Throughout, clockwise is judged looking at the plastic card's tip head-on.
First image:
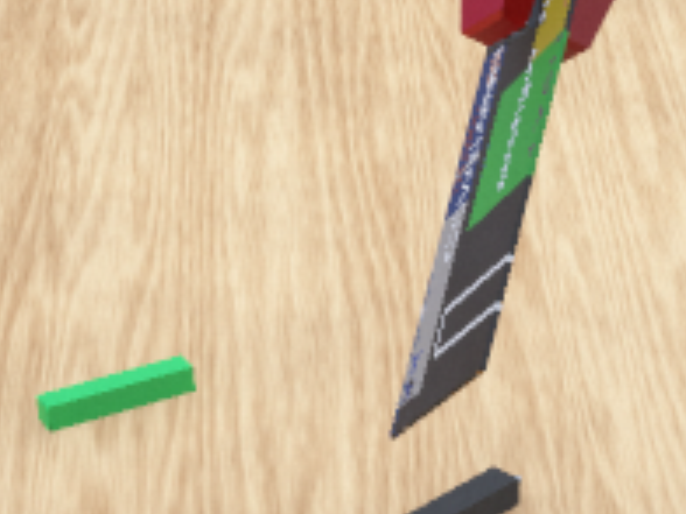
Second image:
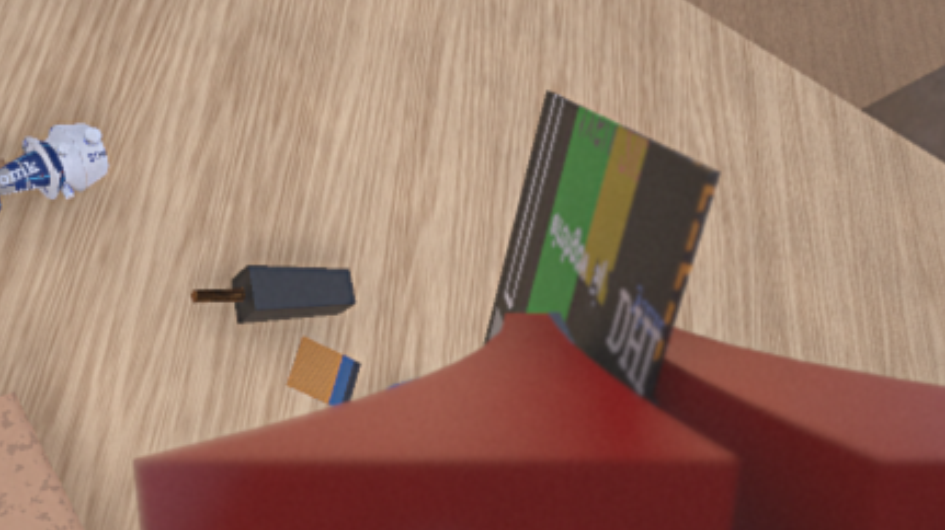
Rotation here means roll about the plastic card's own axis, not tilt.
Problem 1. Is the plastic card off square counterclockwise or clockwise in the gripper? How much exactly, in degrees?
counterclockwise, 12°

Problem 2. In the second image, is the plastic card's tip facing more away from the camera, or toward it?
away

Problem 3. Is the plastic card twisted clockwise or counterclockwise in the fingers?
counterclockwise
